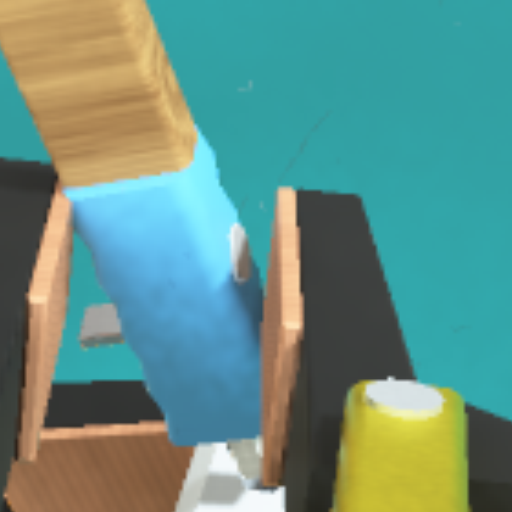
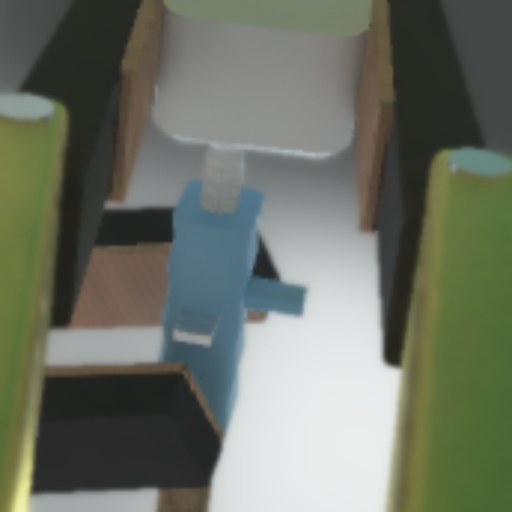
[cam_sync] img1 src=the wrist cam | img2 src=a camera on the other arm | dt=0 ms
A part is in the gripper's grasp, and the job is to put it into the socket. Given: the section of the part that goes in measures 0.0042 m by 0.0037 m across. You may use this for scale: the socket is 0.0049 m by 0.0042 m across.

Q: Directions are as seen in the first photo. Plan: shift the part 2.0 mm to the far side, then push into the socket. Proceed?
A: No. Tilt the part's rear end 14° right and 4° to the near side, pivoting on its tip. Twist it 6° clockwise, as seen from its rear end. Then make that move, and slide it straight in.
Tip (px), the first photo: [259, 462]
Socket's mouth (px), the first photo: [265, 472]
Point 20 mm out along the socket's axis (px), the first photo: [254, 299]
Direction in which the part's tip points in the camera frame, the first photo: [0.29, 0.72, 0.63]
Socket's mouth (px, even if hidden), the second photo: [250, 119]
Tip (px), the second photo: [226, 143]
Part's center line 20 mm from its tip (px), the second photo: [205, 320]
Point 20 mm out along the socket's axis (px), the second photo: [232, 271]
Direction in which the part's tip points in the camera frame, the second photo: [0.13, -0.92, -0.38]
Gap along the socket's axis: 3.4 mm
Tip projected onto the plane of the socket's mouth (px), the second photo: [229, 116]
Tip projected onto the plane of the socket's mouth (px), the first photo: [261, 489]
